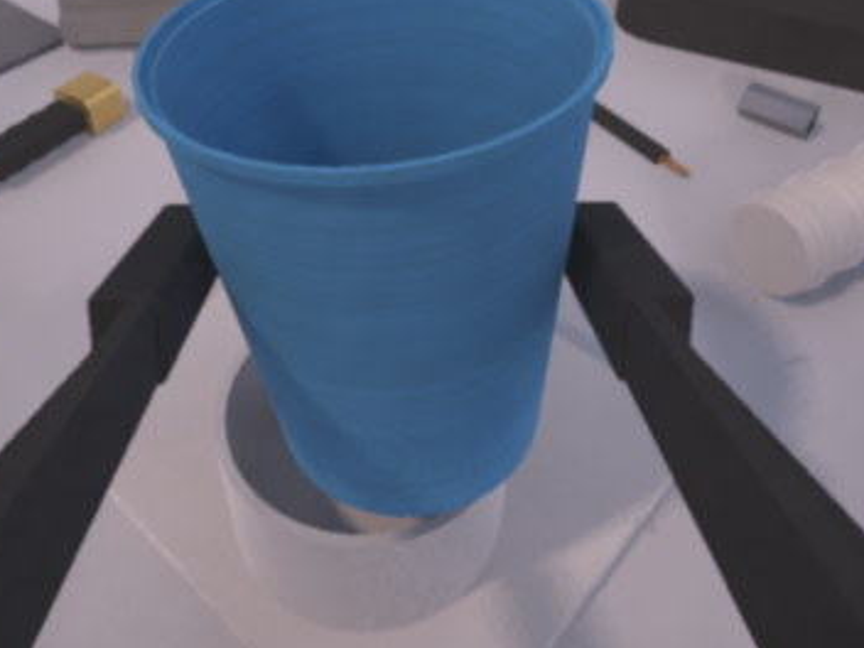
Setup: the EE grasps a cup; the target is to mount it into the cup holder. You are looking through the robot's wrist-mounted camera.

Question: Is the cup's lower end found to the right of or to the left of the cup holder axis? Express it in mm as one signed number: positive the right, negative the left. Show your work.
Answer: Leading end at (410, 401), cup holder at (364, 402)
Gap along the axis ≈ 6.5 mm
Pushed straight in, it lands at (410, 421)
Its miss has a component of 46.1 px to the right
Scale that way ≈ 4.9 px/mm
Offset = 46.1 / 4.9 = 9.4 mm
=> 9.4

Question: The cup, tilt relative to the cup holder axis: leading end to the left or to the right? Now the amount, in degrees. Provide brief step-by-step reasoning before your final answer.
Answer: Leading end at (410, 401)
50 mm back along its center line: (389, 203)
If it were straight, that would be at (413, 213)
The difference has a component of 23.8 px to the left
At about 6.14 px/mm, that's 23.8 / 6.14 = 3.9 mm
Its tail end leans asin(3.9 / 50) = 4° that way, so its leading end points to the right
=> 4° right

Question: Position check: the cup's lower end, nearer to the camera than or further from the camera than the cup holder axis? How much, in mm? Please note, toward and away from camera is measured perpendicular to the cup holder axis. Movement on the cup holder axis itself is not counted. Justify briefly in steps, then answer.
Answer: Leading end at (410, 401), cup holder at (364, 402)
Gap along the axis ≈ 6.5 mm
Pushed straight in, it lands at (410, 421)
Its miss has a component of 19.3 px nearer to the camera
Scale that way ≈ 4.15 px/mm
Offset = 19.3 / 4.15 = 4.7 mm
=> 4.7 mm nearer

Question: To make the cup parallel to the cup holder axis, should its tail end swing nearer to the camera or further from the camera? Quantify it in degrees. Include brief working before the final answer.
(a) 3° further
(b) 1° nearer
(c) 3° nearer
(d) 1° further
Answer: Leading end at (410, 401)
50 mm back along its center line: (389, 203)
If it were straight, that would be at (413, 213)
The difference has a component of 10.8 px further from the camera
At about 4.09 px/mm, that's 10.8 / 4.09 = 2.6 mm
Its tail end leans asin(2.6 / 50) = 3° that way, so its leading end points nearer to the camera
=> c
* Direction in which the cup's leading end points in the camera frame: [0.08, 0.81, 0.58]
